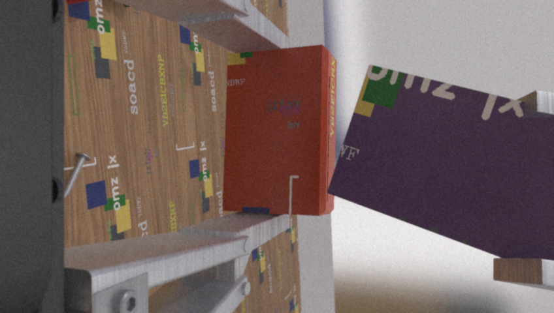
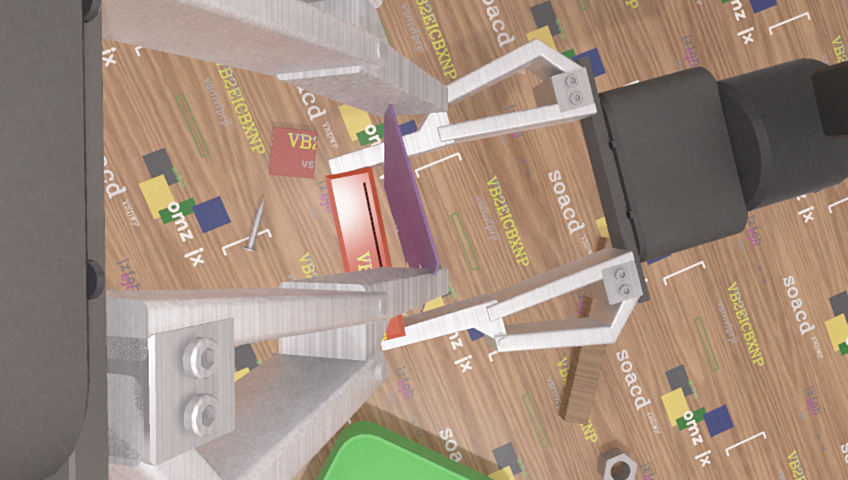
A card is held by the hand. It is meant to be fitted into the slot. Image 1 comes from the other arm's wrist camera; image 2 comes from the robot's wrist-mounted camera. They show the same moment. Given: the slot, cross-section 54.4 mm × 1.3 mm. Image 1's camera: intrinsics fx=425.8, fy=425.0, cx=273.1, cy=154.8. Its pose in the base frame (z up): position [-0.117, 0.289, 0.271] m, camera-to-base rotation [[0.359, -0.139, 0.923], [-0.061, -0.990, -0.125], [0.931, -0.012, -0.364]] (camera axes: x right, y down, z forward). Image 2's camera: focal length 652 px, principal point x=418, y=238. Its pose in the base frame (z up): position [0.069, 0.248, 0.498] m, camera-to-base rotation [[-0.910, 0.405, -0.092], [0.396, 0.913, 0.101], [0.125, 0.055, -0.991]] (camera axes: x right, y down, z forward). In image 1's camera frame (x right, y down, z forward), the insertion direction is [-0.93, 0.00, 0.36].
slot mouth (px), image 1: x=328, y=138
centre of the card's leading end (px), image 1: x=347, y=129
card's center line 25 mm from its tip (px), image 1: x=409, y=148
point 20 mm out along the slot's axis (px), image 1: x=375, y=137
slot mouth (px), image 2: x=377, y=246
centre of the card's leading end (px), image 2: x=402, y=248
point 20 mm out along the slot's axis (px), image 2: x=380, y=249
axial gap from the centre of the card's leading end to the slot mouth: 0.0102 m
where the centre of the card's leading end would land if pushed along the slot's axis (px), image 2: x=400, y=247
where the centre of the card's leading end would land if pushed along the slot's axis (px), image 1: x=322, y=130
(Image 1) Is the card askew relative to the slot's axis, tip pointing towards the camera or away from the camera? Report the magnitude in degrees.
2.1° away
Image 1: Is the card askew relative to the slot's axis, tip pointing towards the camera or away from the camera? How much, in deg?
2.1° away
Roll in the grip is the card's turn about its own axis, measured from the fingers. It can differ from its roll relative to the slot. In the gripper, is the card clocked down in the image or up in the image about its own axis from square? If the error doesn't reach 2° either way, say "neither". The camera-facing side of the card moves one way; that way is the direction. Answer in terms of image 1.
down
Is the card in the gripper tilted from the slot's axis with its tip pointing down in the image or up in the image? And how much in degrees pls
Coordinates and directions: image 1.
18.1° up
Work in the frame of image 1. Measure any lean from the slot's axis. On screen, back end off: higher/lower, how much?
Lower, 18.1°
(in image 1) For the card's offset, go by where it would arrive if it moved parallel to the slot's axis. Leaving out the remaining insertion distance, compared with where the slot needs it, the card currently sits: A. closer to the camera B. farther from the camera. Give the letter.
A
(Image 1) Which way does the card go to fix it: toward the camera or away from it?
Away from the camera, 9.1 mm.
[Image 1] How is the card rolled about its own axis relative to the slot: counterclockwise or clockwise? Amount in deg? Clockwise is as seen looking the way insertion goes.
3.1° counterclockwise
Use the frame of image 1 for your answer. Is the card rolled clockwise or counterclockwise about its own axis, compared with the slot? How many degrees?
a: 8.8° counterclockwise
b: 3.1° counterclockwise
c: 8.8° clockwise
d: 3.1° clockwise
b
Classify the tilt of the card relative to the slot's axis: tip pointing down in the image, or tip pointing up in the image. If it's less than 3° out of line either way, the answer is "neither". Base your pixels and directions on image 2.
down
